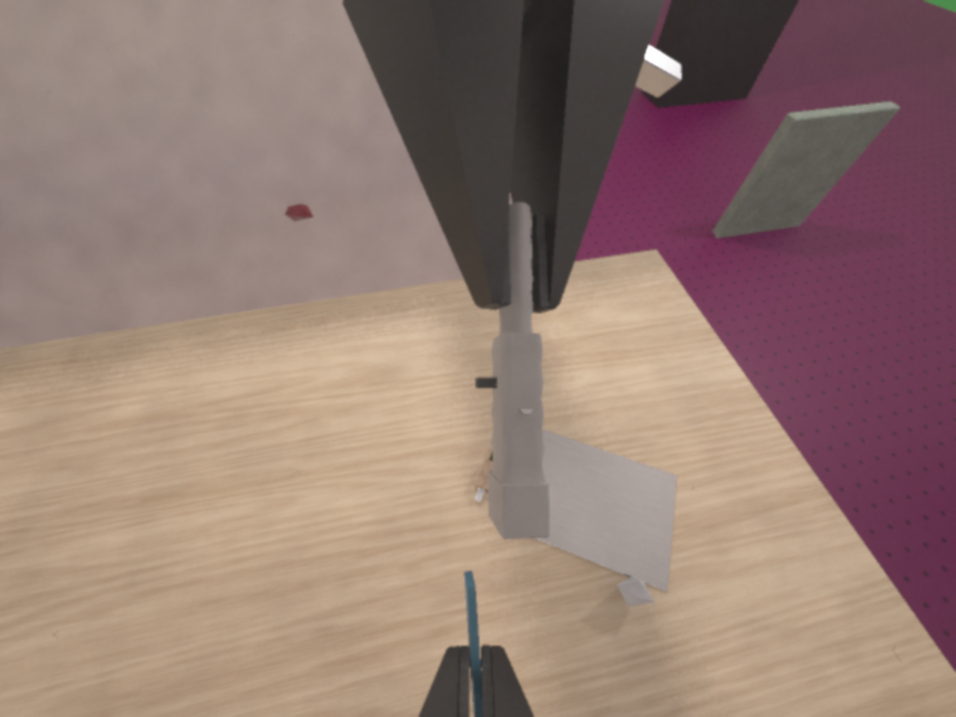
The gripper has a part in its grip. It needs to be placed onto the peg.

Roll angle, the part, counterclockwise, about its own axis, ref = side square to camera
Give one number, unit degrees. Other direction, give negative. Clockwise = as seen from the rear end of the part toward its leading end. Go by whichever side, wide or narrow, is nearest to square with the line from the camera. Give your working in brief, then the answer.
Across its leading end, its midline runs from (494, 527) to (539, 525)
Square to the camera, that would run from (494, 525) to (540, 527)
So it's rolled about 15° counterclockwise
Answer: 15
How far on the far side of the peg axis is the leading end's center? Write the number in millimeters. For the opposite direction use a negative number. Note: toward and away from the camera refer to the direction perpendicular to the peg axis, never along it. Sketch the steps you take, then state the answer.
Leading end at (517, 526), peg at (469, 578)
Gap along the axis ≈ 15.3 mm
Pushed straight on, it lands at (521, 597)
Its miss has a component of 21.3 px closer to the camera
Scale that way ≈ 2.62 px/mm
Offset = 21.3 / 2.62 = 8.1 mm
Answer: -8.1
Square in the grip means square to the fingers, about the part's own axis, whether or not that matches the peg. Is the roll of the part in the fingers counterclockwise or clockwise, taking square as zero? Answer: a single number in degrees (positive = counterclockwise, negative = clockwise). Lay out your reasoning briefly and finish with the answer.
Across its leading end, its midline runs from (494, 527) to (539, 525)
Square in the fingers, that would run from (497, 530) to (535, 522)
So it's rolled about 20° clockwise
Answer: -20
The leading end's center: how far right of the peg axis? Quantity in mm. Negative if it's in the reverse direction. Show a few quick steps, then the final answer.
Leading end at (517, 526), peg at (469, 578)
Gap along the axis ≈ 15.3 mm
Pushed straight on, it lands at (521, 597)
Its miss has a component of 50.8 px right
Scale that way ≈ 4.41 px/mm
Offset = 50.8 / 4.41 = 11.5 mm
Answer: 11.5
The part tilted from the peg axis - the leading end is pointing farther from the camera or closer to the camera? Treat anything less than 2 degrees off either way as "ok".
Closer
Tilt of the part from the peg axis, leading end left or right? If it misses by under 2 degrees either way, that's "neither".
Left
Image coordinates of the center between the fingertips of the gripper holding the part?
(518, 309)
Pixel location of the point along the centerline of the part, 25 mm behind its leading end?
(516, 409)
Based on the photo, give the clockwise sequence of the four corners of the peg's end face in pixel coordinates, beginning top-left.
(463, 571), (472, 570), (475, 586), (466, 587)
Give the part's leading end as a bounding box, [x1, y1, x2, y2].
[488, 514, 551, 540]
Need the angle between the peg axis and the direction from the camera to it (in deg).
61
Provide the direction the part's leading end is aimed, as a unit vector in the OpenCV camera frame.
[0.00, 1.00, -0.09]
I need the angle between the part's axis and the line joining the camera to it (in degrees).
71
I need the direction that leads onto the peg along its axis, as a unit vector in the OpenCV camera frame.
[0.07, 1.00, -0.01]
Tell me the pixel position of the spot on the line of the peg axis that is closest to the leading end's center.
(465, 514)
